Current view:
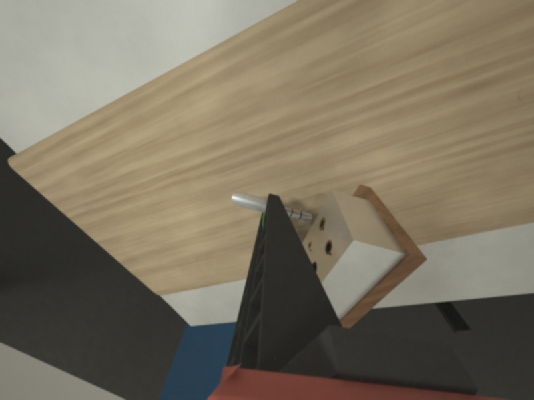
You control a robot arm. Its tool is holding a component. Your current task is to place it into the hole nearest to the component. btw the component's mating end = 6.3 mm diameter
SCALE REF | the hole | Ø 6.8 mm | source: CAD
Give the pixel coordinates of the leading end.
(310, 218)

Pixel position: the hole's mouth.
(322, 223)

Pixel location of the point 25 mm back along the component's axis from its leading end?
(281, 210)

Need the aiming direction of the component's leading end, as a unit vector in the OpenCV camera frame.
[0.95, 0.26, 0.15]

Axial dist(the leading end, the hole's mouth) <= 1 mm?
no

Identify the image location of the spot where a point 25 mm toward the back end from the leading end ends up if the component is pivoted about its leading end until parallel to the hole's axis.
(280, 209)

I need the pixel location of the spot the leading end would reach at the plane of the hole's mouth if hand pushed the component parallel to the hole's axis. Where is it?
(322, 221)

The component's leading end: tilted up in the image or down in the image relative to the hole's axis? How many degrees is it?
0°

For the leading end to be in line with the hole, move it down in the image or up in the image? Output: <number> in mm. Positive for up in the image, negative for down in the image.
-1.9

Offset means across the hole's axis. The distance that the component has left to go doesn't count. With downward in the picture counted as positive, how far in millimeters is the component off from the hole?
-1.9 mm

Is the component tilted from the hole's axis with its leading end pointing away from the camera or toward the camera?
away

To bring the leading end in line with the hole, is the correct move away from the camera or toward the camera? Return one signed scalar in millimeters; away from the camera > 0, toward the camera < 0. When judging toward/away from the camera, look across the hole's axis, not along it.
-1.6
